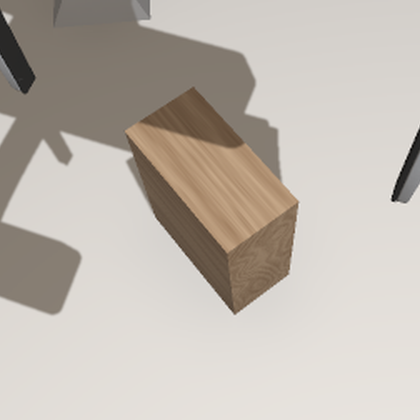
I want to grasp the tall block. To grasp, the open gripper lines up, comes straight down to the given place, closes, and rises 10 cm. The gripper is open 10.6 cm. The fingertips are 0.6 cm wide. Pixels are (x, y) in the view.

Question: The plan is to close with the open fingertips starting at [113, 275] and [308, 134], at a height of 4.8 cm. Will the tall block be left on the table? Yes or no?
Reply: No
